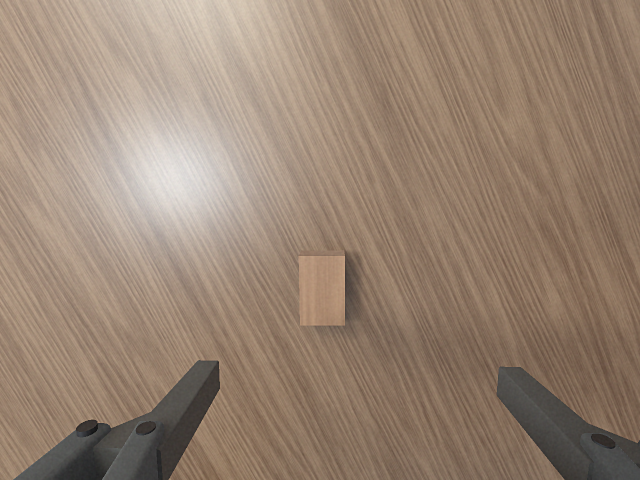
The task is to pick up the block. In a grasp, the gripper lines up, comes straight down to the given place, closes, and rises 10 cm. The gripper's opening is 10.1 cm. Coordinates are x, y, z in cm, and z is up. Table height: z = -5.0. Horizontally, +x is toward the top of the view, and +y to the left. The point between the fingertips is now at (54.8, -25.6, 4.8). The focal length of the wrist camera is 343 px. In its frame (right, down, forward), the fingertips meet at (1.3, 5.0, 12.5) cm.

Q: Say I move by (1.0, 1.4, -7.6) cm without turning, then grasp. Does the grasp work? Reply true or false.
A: false

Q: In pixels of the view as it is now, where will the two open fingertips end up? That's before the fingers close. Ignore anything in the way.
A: (236, 289) and (410, 291)
